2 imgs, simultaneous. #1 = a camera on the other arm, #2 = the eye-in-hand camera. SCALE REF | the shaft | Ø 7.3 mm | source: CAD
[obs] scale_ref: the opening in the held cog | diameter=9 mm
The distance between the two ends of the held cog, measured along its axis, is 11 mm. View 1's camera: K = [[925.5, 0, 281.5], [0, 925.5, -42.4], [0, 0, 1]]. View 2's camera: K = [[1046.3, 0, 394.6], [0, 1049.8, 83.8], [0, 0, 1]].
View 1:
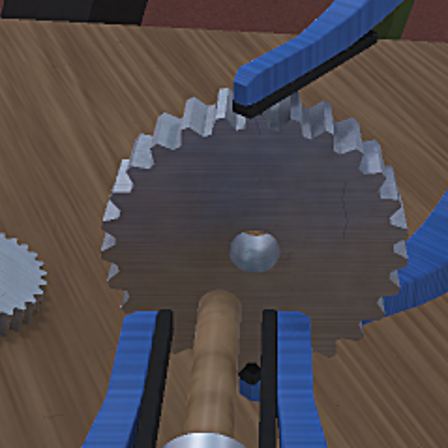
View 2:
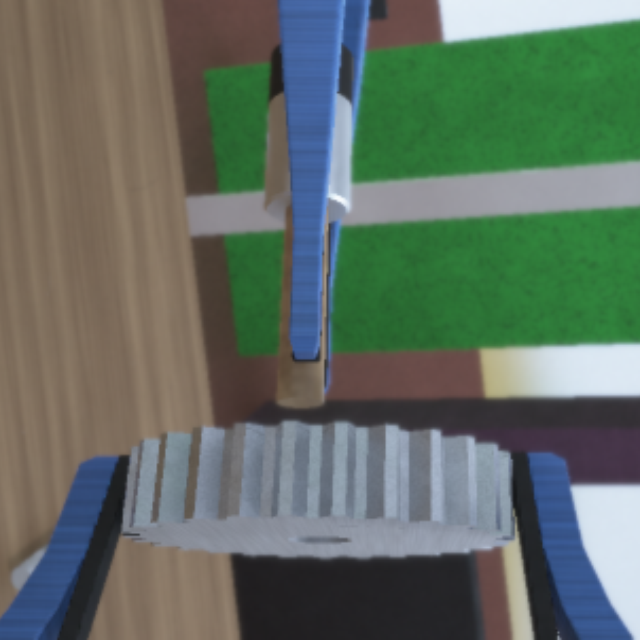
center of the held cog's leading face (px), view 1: (254, 251)
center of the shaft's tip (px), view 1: (219, 307)
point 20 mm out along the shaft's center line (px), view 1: (226, 233)
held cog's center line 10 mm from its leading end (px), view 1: (256, 217)
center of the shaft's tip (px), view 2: (300, 402)
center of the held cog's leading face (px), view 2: (322, 459)
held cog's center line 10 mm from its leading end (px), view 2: (319, 534)
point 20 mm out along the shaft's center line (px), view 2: (295, 544)
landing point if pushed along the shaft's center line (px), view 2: (324, 394)
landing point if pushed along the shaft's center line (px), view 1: (253, 287)

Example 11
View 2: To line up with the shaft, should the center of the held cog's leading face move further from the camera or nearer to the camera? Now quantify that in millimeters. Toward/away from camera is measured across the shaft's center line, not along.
further, 6.0 mm

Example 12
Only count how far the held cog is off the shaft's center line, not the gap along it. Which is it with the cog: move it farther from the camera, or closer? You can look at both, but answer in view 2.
Move it farther from the camera, 6.0 mm.

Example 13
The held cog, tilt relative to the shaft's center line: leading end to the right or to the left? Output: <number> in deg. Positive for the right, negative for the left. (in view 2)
1
